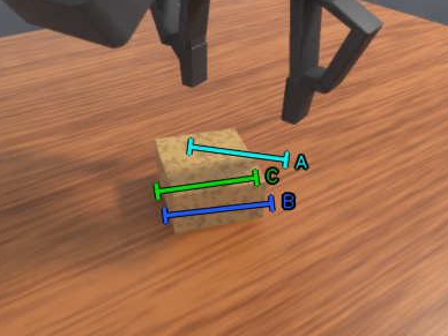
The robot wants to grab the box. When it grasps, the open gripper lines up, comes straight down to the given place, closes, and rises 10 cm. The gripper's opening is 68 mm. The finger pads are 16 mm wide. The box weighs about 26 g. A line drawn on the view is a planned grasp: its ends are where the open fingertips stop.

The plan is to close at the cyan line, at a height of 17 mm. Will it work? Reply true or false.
false
